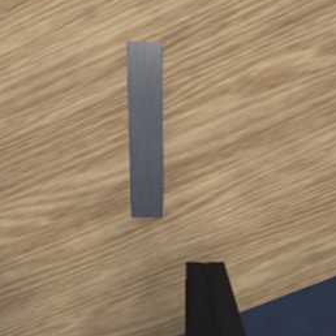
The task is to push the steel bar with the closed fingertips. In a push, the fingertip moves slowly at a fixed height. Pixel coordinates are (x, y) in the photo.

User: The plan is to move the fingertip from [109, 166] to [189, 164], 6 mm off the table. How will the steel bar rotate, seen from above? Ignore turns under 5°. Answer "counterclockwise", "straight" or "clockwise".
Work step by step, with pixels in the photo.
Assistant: In the photo, it goes mostly right.
The center of mass is at [146, 132].
The push's line passes below the center of mass.
Pushing right, below the center of mass, turns it counterclockwise.
Answer: counterclockwise
